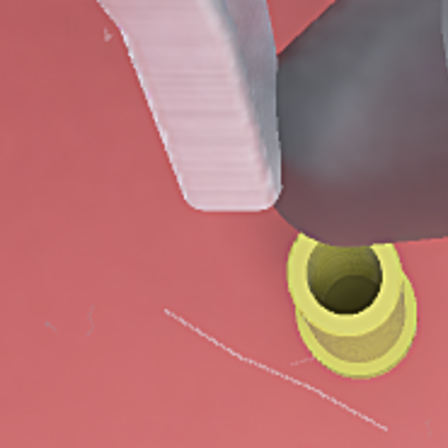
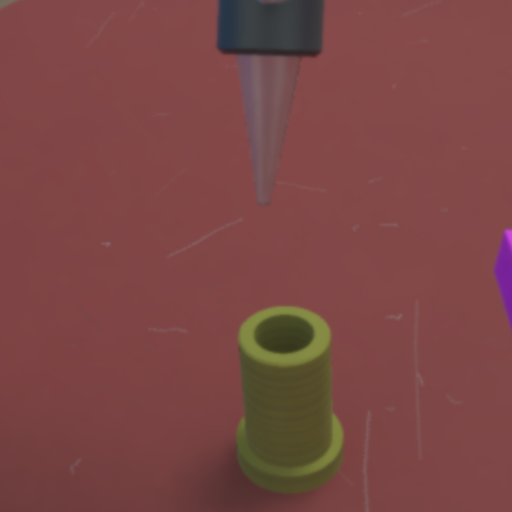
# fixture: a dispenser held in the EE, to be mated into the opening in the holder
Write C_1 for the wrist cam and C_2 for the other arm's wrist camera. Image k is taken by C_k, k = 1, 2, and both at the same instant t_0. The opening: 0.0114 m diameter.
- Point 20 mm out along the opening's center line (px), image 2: (279, 244)
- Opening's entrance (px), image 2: (284, 333)
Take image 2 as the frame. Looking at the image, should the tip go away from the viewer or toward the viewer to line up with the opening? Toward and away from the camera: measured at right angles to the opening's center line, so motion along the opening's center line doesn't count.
Away
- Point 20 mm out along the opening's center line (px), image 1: (331, 236)
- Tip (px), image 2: (263, 203)
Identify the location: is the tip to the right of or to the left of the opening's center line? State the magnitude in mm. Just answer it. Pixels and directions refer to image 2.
2.3 mm left
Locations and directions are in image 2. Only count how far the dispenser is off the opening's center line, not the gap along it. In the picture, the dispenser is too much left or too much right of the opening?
Too much left
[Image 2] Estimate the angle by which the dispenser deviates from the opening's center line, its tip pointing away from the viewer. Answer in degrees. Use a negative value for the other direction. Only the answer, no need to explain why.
-22
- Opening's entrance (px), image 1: (344, 274)
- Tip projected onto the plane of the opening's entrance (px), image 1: (313, 246)
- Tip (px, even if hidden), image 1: (282, 170)
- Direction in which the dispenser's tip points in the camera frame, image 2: [-0.03, 1.00, 0.09]
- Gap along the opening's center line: 31.7 mm
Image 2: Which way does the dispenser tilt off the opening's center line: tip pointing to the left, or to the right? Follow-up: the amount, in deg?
5° left
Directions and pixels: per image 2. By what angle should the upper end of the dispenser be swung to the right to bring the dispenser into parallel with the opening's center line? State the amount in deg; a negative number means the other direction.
-5
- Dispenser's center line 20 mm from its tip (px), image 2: (268, 83)
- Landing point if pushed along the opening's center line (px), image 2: (272, 353)
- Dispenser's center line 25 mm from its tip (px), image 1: (338, 146)
